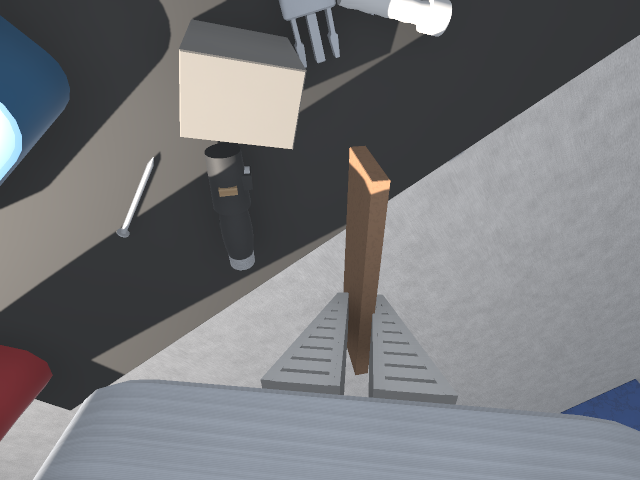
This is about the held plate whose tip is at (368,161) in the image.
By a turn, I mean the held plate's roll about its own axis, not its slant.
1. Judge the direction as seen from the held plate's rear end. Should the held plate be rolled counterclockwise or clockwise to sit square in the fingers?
counterclockwise

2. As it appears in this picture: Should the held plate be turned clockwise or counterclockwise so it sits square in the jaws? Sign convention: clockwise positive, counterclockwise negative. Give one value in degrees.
+17.2

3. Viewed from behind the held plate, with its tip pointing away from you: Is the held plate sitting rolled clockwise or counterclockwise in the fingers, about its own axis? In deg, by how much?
clockwise, 17.2°
